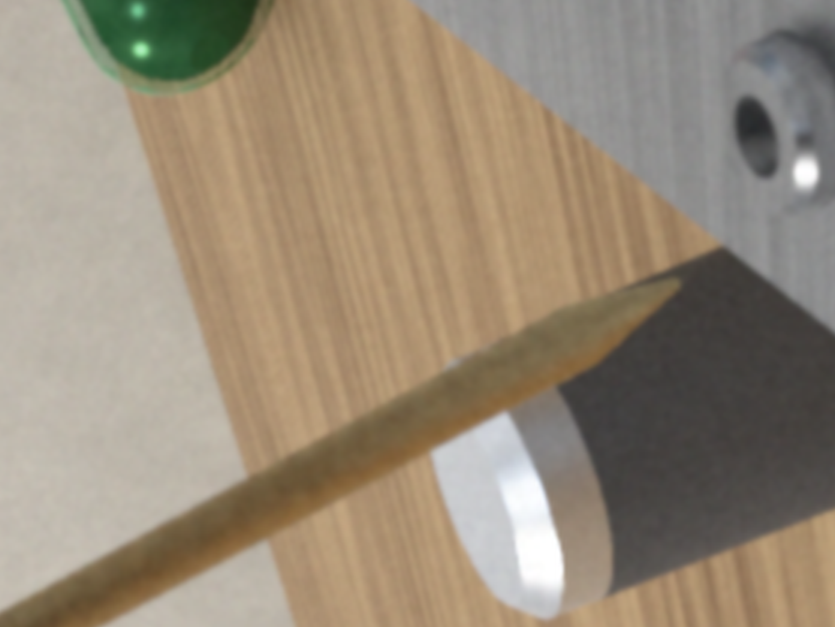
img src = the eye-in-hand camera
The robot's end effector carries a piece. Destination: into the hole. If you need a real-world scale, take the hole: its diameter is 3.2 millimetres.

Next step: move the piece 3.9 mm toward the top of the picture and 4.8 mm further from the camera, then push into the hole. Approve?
No. That move goes the wrong way. Swing the piece's rear end 6 degrees toward the top of the picture and 4 degrees further from the camera, pivoting on its tip. Shift the piece 3.9 mm toward the top of the picture and 4.8 mm nearer to the camera. Then push it straight in.

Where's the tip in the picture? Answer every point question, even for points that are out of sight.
(677, 282)

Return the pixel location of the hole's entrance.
(756, 137)

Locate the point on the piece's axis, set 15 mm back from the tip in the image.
(329, 469)

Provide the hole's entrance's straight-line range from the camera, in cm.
8.1 cm

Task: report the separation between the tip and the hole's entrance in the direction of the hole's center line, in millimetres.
2.3

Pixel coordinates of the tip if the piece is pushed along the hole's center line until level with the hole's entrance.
(736, 257)
